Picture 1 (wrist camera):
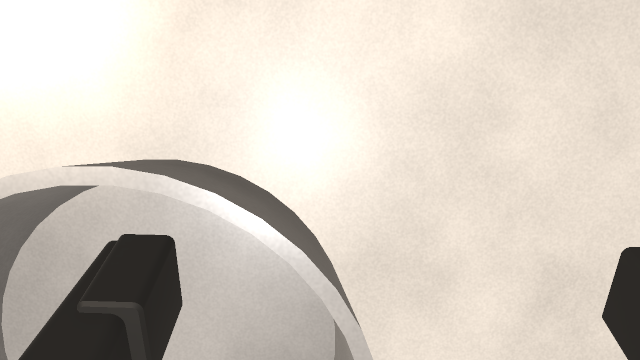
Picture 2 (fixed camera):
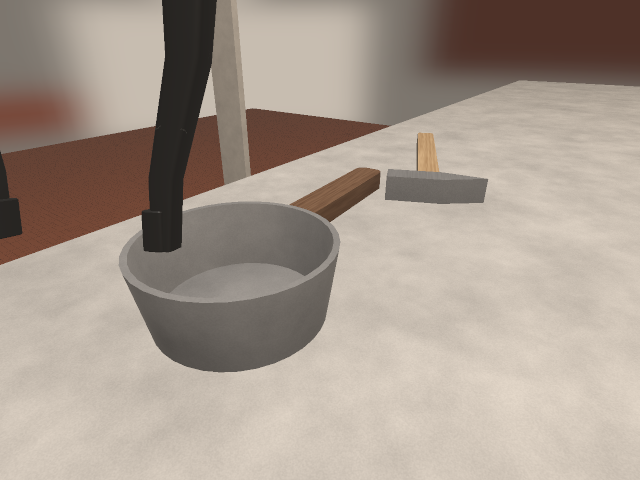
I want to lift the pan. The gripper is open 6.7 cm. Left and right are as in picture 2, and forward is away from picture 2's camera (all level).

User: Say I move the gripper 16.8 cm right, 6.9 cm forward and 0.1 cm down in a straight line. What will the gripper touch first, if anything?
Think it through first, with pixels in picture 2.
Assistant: Path of the gripper's tip: [79, 242] to [428, 189]
Height above the table: 6.1 cm to 6.0 cm
Nothing is in the way.
Answer: Nothing
